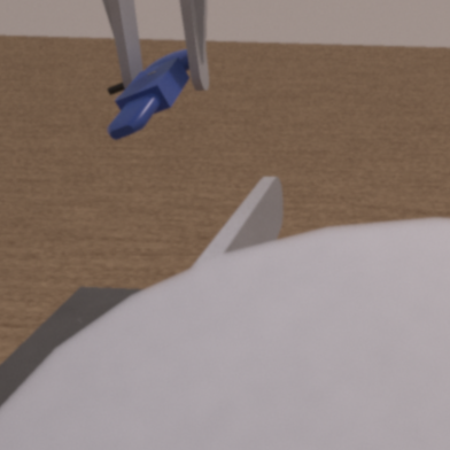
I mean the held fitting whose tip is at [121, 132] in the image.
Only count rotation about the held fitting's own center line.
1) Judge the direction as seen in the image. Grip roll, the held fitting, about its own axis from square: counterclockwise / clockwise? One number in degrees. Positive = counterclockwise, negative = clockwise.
17
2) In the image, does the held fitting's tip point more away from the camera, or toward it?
toward
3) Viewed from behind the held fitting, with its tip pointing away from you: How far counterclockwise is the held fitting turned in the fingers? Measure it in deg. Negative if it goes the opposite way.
-17
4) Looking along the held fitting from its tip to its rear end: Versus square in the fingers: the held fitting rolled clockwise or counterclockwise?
counterclockwise
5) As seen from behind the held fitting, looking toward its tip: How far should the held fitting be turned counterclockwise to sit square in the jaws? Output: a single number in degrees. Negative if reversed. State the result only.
17
